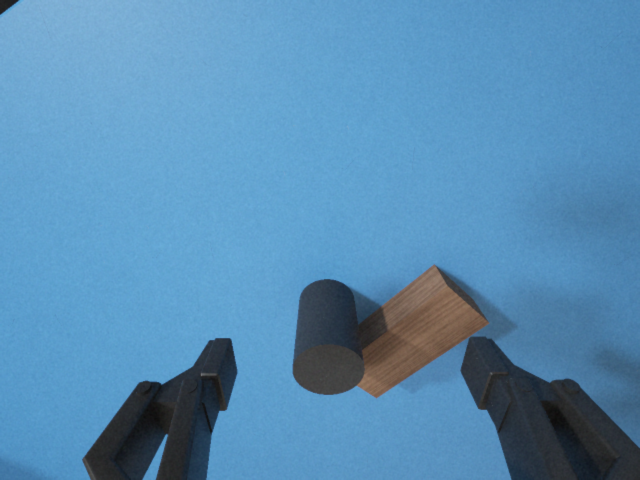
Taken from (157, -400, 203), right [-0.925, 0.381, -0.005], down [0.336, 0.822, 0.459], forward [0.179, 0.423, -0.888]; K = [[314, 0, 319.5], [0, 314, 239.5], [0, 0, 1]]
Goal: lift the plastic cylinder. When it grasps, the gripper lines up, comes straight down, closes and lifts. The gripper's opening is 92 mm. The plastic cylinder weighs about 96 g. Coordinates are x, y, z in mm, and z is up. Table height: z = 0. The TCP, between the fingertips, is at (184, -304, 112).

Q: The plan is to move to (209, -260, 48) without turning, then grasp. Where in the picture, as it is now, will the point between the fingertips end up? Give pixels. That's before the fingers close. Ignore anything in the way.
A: (329, 333)

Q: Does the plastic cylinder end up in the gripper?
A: Yes

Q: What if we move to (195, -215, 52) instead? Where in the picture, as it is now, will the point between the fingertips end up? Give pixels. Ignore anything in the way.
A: (372, 376)

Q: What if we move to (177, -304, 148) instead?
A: (380, 441)
